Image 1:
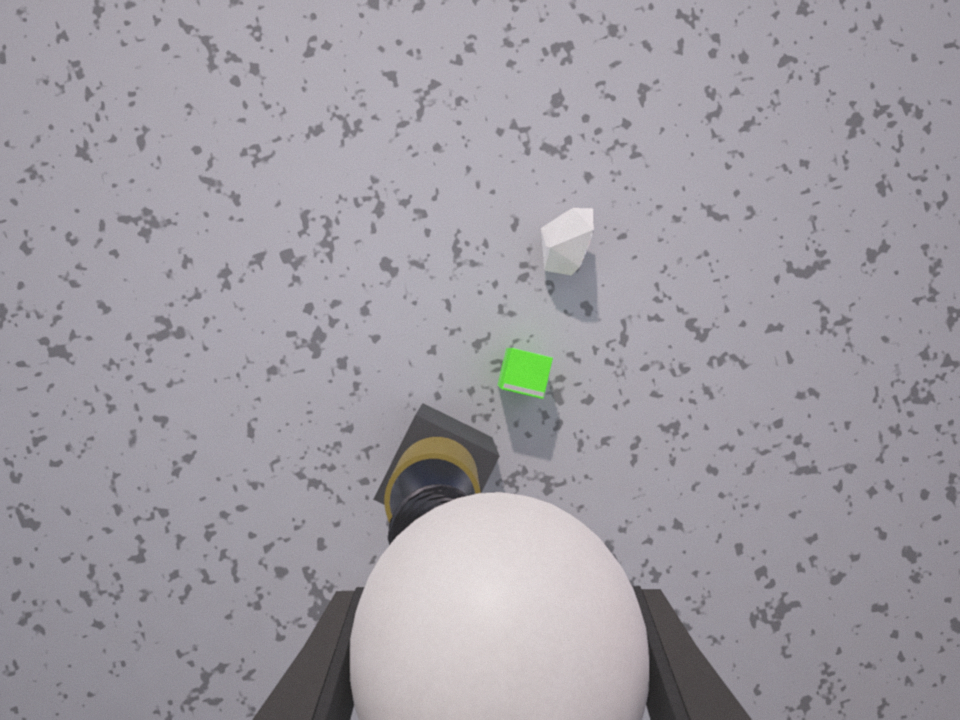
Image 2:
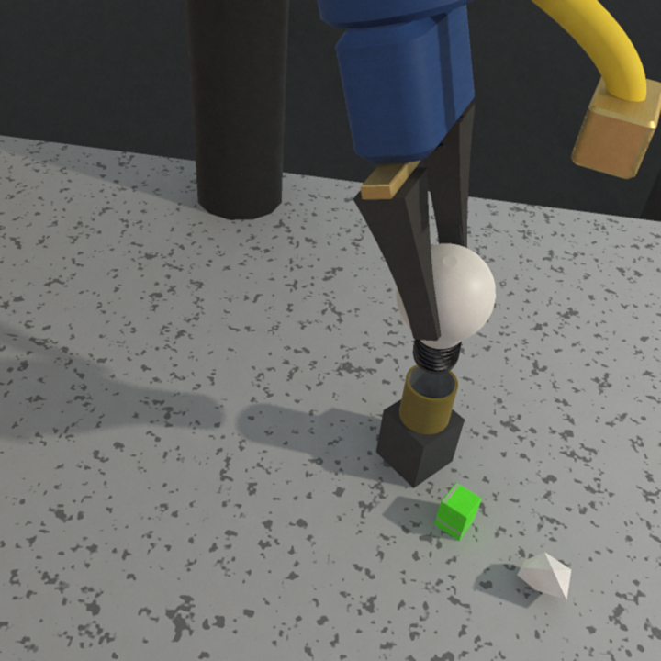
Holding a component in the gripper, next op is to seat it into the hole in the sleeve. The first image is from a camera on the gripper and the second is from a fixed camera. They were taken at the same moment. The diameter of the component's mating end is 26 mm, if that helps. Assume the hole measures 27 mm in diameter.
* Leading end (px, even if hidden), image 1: (434, 528)
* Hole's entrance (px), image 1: (433, 501)
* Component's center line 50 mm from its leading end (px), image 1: (487, 623)
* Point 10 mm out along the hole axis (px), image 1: (431, 511)
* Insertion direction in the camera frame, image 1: [-0.04, -0.02, 1.00]
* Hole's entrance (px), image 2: (432, 381)
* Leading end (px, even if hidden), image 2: (435, 355)
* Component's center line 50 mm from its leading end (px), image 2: (443, 300)
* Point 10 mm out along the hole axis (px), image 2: (434, 369)
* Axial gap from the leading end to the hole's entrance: 21.5 mm
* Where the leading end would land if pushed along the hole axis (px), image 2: (429, 382)
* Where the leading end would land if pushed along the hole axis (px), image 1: (437, 505)

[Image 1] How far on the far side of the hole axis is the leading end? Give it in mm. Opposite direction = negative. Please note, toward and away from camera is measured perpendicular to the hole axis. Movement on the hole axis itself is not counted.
1.0

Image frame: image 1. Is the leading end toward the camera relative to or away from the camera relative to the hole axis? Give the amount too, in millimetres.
Away, 1.0 mm

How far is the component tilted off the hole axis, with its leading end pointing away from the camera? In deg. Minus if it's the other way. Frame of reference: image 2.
13.2

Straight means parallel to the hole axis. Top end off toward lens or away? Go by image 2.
toward
